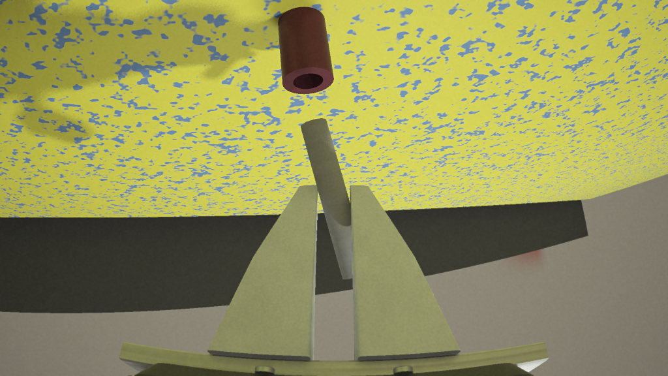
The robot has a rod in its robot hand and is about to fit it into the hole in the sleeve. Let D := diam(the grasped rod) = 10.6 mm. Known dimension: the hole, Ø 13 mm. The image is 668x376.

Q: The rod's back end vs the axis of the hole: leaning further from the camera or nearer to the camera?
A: Further
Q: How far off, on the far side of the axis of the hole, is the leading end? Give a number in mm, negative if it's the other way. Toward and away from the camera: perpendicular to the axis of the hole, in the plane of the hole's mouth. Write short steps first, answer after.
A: Leading end at (313, 123), hole at (308, 81)
Gap along the axis ≈ 21.9 mm
Pushed straight in, it lands at (308, 76)
Its miss has a component of 4.7 px nearer to the camera
Scale that way ≈ 1.2 px/mm
Offset = 4.7 / 1.2 = 3.9 mm
=> -3.9
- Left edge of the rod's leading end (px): (300, 127)
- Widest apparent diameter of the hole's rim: 30 px
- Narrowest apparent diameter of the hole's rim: 15 px
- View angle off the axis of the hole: 59°
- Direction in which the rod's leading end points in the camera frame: [-0.27, -0.96, 0.11]
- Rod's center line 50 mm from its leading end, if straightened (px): (329, 250)
